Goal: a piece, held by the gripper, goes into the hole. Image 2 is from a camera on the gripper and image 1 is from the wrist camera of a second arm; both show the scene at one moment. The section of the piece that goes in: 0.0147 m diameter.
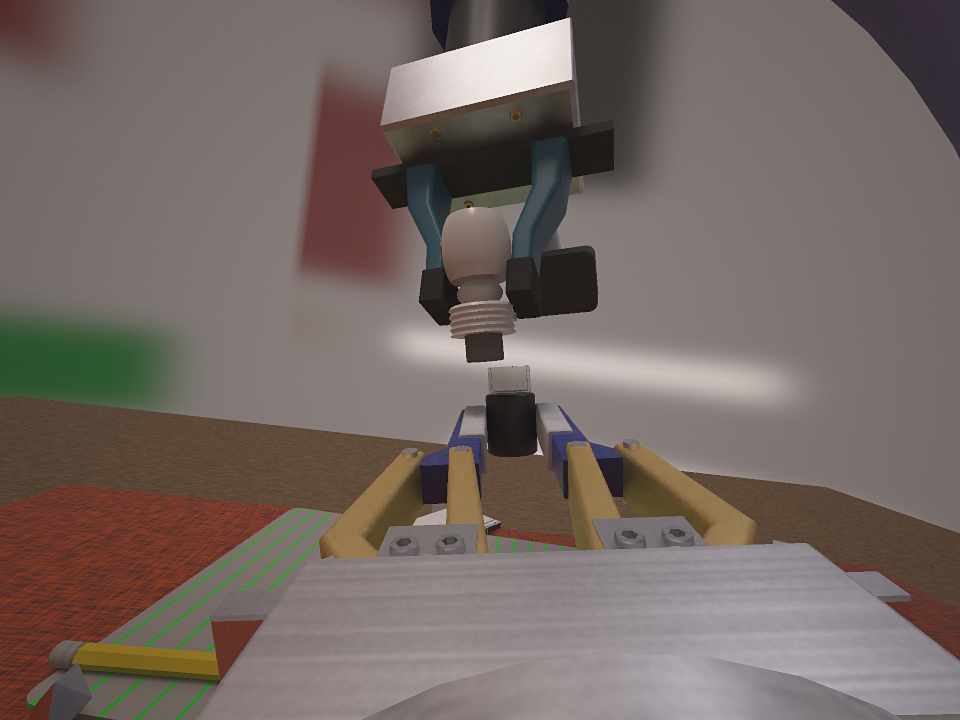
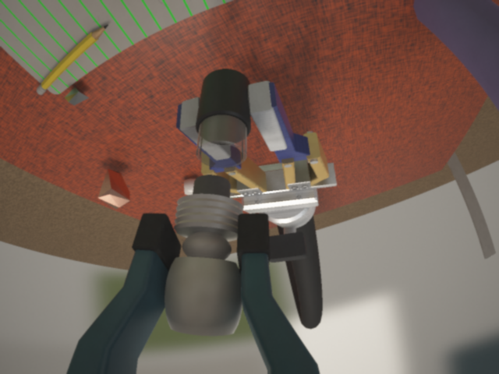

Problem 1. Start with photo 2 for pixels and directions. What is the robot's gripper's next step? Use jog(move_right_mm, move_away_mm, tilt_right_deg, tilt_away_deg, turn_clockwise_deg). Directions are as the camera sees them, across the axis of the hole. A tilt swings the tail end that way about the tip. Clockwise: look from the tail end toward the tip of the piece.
jog(2.6, -16.6, 2, 0, 0)
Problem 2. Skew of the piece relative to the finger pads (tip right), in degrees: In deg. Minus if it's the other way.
1.8
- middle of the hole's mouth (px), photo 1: x=508, y=366
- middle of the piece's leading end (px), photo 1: x=485, y=361
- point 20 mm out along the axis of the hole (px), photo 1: x=506, y=319
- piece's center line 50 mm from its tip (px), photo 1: x=475, y=234
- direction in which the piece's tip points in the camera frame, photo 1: [0.08, 1.00, -0.04]
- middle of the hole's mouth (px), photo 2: x=221, y=156
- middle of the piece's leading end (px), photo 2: x=212, y=182
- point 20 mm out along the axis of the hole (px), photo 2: x=218, y=211
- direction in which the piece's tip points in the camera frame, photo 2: [0.03, -0.91, 0.42]
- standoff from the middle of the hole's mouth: 2 mm
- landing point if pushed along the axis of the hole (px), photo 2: x=212, y=177
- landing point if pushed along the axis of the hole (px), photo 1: x=485, y=367
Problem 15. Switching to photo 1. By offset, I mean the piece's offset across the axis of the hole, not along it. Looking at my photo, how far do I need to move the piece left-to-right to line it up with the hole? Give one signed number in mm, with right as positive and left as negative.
+9 mm
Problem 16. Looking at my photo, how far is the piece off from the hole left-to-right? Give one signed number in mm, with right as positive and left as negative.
-9 mm
